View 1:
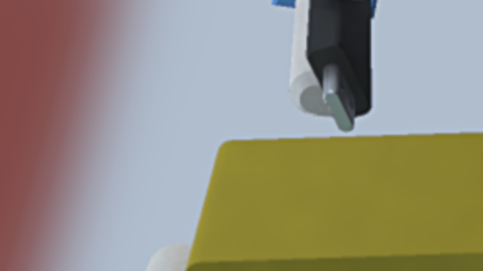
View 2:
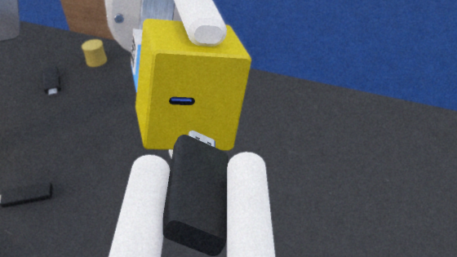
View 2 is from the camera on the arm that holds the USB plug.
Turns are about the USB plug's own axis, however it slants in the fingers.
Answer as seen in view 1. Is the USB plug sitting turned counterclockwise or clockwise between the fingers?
Counterclockwise
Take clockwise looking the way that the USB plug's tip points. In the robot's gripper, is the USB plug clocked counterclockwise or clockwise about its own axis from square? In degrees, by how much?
30 degrees clockwise
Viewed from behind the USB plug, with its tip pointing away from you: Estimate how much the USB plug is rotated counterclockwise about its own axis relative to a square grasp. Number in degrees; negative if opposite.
-30
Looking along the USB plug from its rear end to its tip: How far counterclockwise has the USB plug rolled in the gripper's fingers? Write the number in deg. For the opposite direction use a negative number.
-30
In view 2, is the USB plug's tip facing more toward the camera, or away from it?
Away
